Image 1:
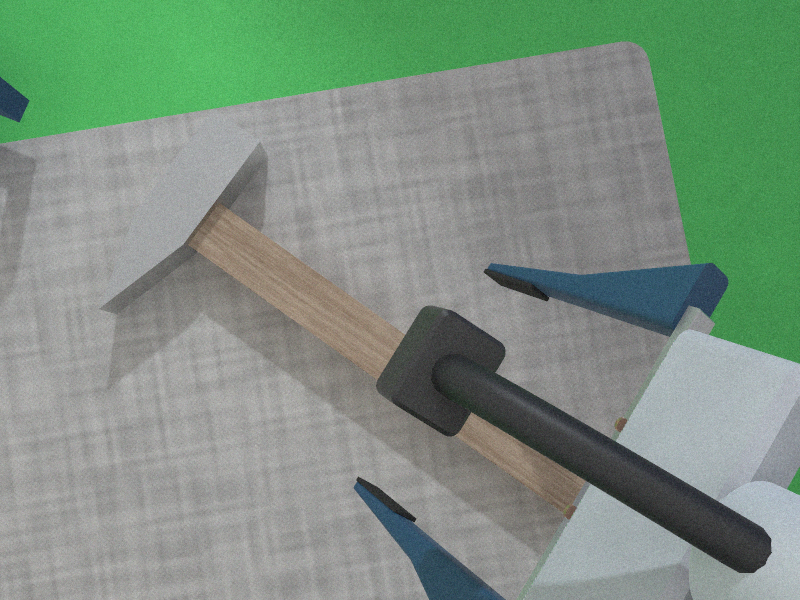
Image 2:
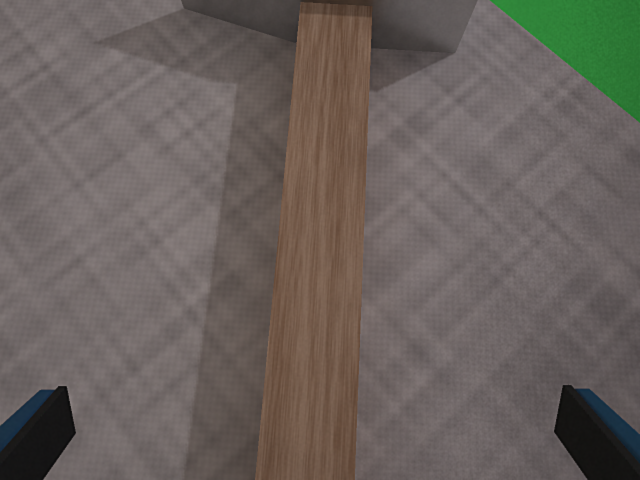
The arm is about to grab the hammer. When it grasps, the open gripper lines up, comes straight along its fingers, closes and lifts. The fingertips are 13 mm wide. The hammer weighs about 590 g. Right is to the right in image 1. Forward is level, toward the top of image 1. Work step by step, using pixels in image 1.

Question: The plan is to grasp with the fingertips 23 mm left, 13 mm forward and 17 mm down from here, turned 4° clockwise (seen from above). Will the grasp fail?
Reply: Open fingertips: (313, 446) and (445, 261)
Their height above the table: 25 mm
Way in: clear.
Between the pads: nothing. They close 1 mm short of it.
Answer: Yes
